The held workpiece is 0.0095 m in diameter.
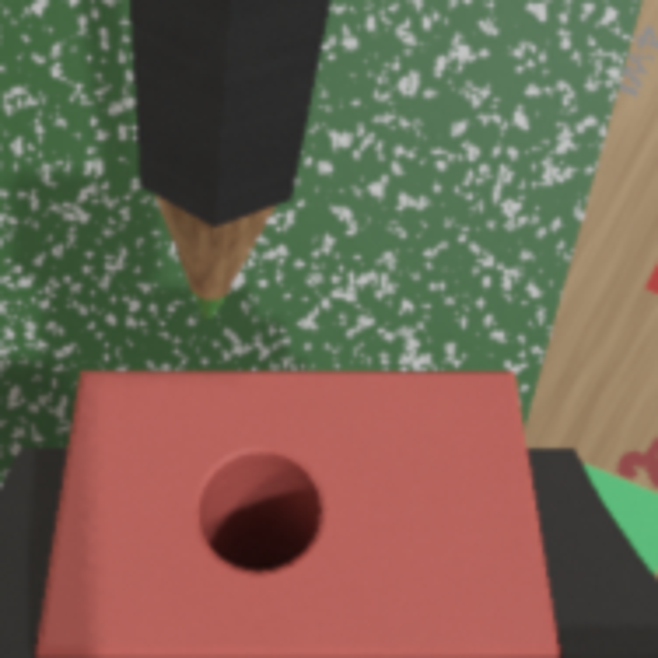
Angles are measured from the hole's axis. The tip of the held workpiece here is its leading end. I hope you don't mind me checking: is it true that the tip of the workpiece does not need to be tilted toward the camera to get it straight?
No
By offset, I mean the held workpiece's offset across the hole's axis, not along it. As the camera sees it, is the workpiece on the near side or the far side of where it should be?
the far side
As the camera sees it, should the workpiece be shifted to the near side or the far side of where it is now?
the near side
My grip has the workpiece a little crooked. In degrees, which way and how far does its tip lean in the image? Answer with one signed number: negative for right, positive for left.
8°
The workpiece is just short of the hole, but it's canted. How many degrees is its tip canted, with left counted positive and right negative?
+8°
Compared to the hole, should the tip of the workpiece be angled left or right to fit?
Right.
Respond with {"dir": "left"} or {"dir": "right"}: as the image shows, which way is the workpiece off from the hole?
{"dir": "left"}
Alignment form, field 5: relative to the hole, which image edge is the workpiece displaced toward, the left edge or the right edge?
Left edge
